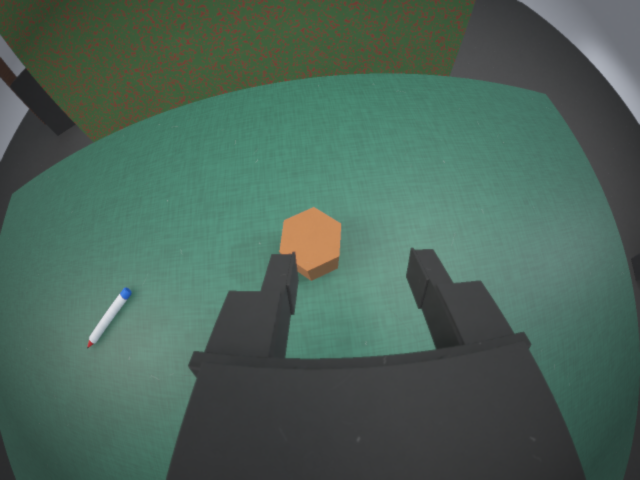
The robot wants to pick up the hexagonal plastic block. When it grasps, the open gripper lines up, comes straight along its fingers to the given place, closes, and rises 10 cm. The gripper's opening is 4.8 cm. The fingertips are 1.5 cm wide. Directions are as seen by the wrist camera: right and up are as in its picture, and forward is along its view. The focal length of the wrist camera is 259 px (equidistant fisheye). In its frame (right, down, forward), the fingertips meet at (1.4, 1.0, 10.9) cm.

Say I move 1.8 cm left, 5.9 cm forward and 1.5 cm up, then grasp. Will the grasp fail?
No
